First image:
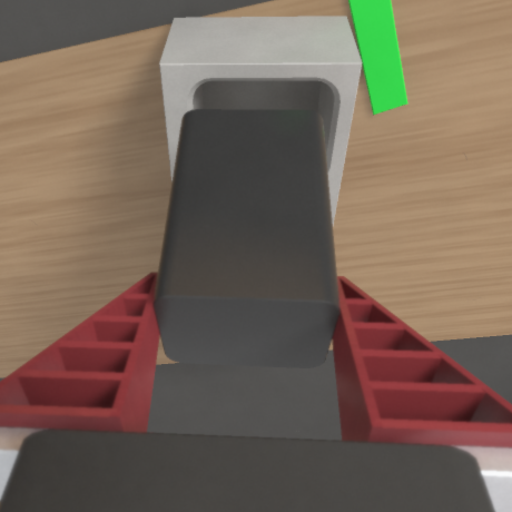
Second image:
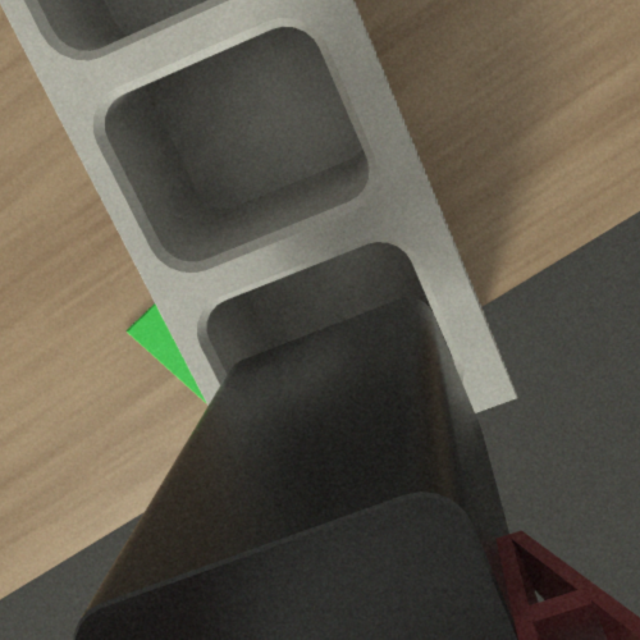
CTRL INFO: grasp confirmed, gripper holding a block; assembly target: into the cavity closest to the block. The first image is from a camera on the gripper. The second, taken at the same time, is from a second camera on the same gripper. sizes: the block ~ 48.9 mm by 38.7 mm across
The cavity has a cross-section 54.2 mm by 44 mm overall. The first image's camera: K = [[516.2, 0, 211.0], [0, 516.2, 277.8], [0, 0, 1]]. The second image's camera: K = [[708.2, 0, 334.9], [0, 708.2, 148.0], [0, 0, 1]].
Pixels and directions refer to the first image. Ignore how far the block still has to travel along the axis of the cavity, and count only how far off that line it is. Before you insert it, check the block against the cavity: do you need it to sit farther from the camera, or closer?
Farther
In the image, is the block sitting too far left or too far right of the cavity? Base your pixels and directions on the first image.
Left
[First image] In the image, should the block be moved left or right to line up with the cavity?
Right
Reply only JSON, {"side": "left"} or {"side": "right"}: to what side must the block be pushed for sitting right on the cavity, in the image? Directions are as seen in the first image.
{"side": "right"}
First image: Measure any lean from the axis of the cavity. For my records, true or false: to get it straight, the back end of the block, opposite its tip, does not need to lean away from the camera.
True
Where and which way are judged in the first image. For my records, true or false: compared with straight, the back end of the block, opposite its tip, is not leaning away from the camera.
False
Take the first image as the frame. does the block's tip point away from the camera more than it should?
no
